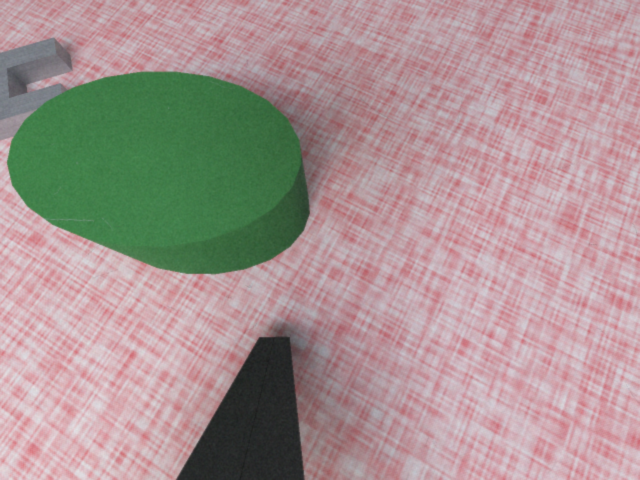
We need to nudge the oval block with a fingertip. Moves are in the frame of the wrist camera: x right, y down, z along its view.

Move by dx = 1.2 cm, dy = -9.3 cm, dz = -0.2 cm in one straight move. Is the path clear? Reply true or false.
false
